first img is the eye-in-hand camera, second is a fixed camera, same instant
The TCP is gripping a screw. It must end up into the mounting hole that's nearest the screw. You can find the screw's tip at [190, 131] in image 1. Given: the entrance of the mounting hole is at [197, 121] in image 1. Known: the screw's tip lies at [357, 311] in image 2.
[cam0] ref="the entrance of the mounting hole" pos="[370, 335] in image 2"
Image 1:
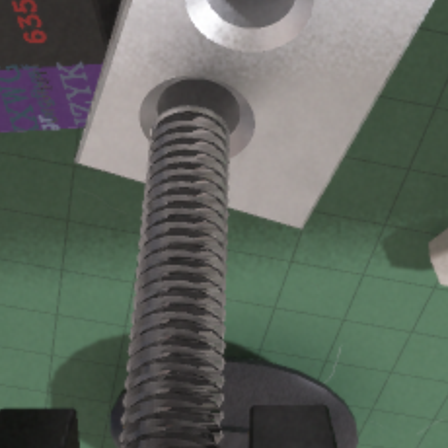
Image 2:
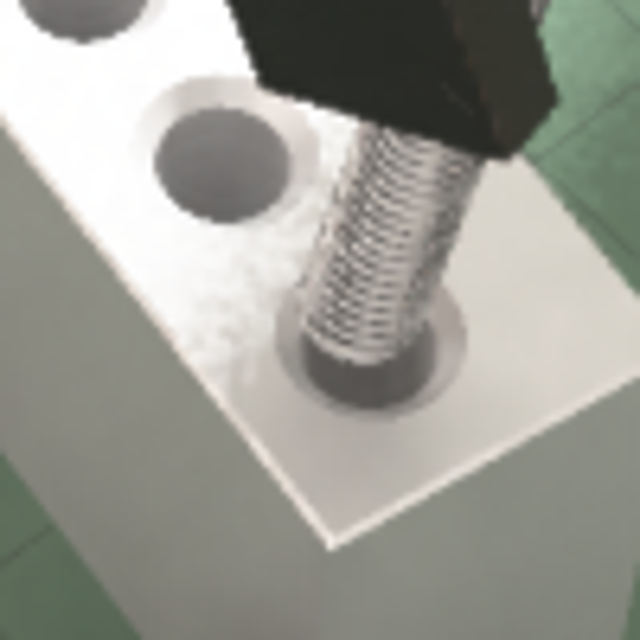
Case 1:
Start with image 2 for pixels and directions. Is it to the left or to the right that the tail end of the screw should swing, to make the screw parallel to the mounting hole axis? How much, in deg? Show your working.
Leading end at [357, 311]
20 mm back along its center line: [409, 178]
If it were straight, that would be at [377, 172]
The difference has a component of 32.3 px to the right
At about 13.6 px/mm, that's 32.3 / 13.6 = 2.4 mm
Its tail end leans asin(2.4 / 20) = 7° that way, so its leading end points to the left
Answer: left, 7°

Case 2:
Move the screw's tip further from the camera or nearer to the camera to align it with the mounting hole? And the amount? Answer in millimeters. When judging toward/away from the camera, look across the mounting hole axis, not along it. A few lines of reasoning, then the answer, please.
Image 2: leading end at [357, 311], mounting hole at [370, 335]
Image 1: leading end at [190, 131], mounting hole at [197, 121]
Let g be the gap along the axis, d the offset away from image 2's camera, and s the offset to the right in image 2
s ≈ -1.2 mm
In image 2 it looks 1.7 mm out along the axis: 0.52 g + 0.86 d = 1.7
In image 1 it looks 1.3 mm out along the axis: 0.65 g - 0.46 d + 0.6 s = 1.3
Solving: g = 3.2 mm, d = 0.1 mm
Answer: nearer, 0.1 mm

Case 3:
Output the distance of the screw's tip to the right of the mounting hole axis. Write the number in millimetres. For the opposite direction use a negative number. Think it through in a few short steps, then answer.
Leading end at [357, 311], mounting hole at [370, 335]
Gap along the axis ≈ 3.2 mm
Pushed straight in, it lands at [354, 332]
Its miss has a component of 15.9 px to the left
Scale that way ≈ 13.12 px/mm
Offset = 15.9 / 13.12 = 1.2 mm
Answer: -1.2
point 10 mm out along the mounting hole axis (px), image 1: [188, 175]
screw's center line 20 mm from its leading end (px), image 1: [182, 262]
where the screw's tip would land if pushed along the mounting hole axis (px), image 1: [193, 114]

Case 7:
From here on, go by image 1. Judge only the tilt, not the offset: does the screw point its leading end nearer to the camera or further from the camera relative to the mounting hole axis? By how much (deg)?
nearer, 5°

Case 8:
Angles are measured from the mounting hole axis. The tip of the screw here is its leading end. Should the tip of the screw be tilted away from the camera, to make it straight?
Yes
